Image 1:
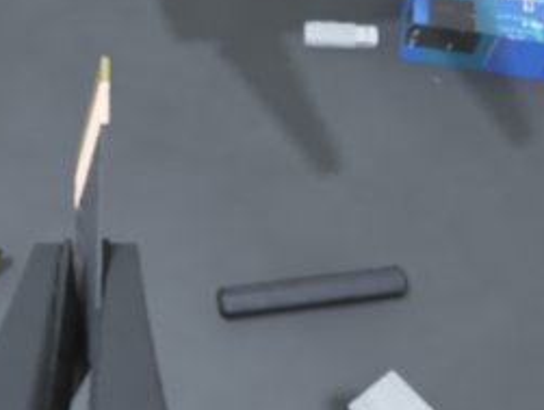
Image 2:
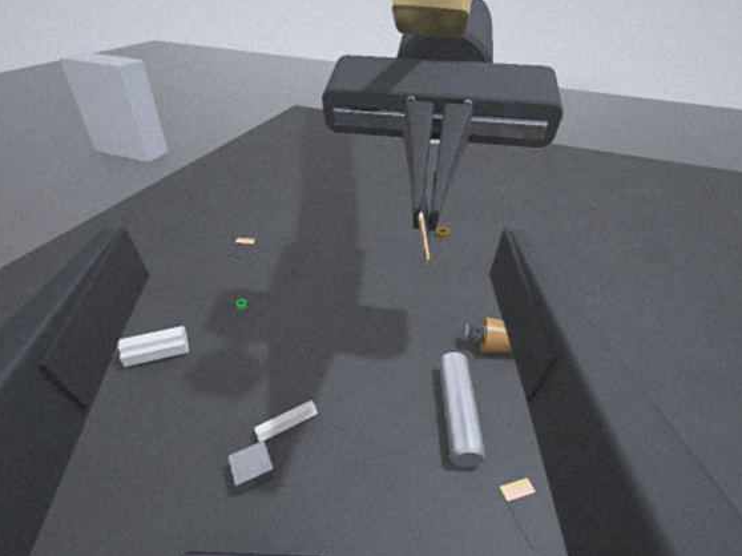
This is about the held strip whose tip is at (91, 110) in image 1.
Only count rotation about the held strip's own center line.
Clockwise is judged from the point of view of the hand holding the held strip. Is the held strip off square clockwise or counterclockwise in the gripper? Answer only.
clockwise

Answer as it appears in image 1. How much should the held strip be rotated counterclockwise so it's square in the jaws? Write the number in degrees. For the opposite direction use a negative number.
14

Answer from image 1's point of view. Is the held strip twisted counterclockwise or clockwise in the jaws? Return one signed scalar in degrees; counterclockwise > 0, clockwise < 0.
-14

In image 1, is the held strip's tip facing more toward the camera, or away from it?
away

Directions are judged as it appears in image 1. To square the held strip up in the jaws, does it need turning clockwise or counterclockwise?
counterclockwise
